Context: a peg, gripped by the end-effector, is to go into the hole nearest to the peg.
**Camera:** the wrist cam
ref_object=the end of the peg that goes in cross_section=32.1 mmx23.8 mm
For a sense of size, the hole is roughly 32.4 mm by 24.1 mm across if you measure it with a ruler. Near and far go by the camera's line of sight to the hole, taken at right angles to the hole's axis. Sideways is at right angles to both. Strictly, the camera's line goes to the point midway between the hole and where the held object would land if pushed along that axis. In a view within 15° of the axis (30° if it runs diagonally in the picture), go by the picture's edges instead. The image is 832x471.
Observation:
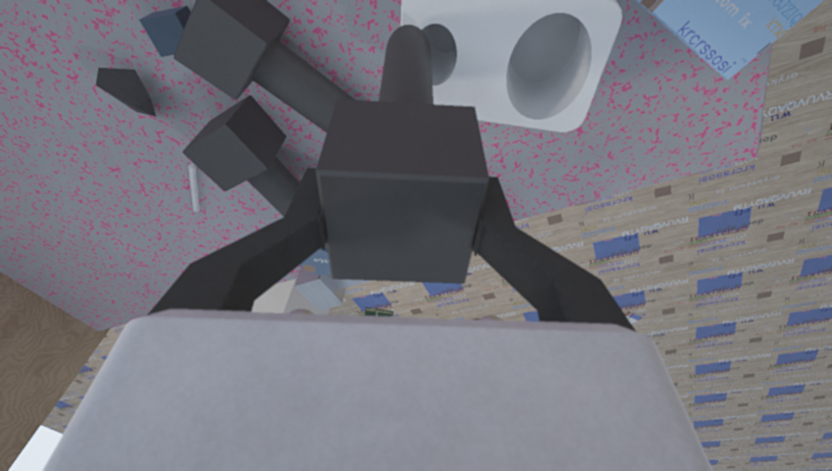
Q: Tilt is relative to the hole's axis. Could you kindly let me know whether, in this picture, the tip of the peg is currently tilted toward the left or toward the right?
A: The tip is tilted toward the left.

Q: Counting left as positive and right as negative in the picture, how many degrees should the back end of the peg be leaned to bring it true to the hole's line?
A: 10.4°

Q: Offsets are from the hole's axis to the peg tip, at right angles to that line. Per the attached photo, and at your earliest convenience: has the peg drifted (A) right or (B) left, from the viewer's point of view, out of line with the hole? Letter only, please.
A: B

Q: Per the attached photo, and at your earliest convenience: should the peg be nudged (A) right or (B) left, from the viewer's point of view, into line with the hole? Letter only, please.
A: A
